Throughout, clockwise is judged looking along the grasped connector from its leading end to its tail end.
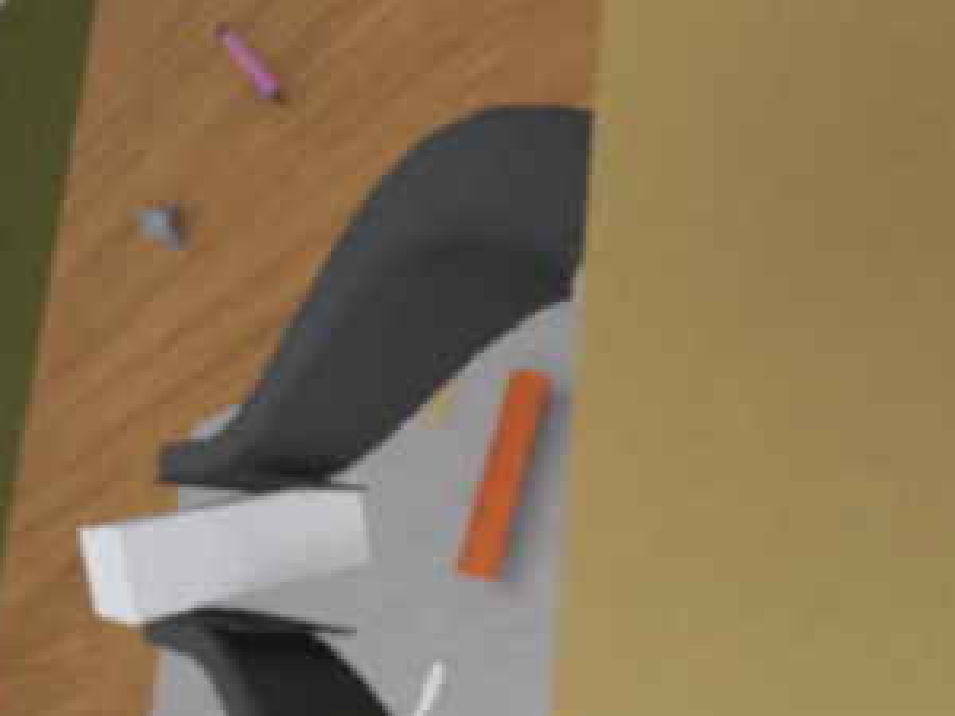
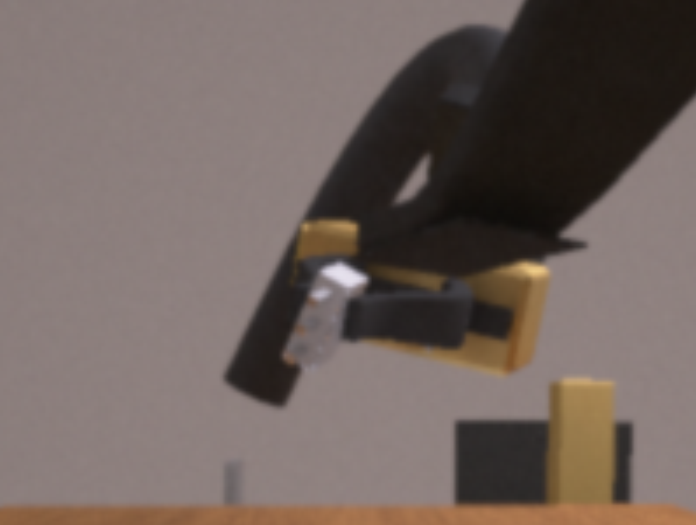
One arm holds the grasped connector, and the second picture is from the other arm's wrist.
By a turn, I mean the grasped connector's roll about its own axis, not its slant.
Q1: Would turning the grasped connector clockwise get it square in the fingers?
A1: No
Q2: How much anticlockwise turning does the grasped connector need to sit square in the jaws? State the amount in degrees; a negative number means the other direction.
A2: 17
